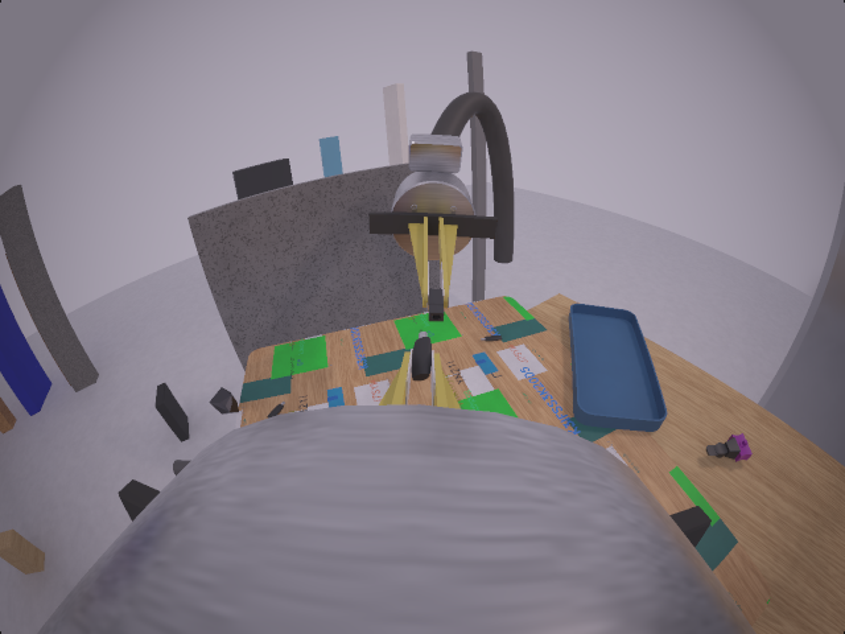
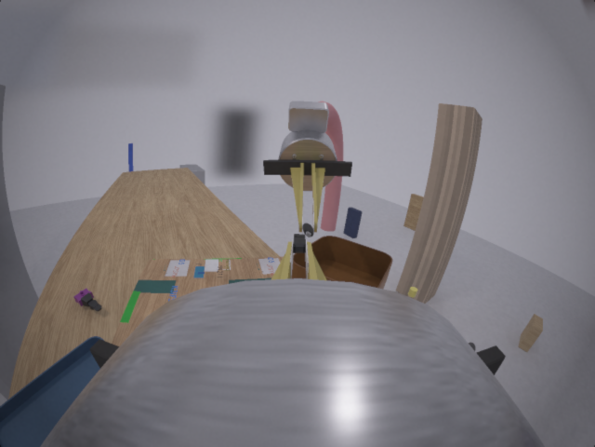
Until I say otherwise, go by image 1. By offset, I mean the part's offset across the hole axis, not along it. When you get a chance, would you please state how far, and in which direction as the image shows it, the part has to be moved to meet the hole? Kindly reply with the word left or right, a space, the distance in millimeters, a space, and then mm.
right 7.1 mm

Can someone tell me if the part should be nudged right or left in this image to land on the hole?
It should be nudged right.

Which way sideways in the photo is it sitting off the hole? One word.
left
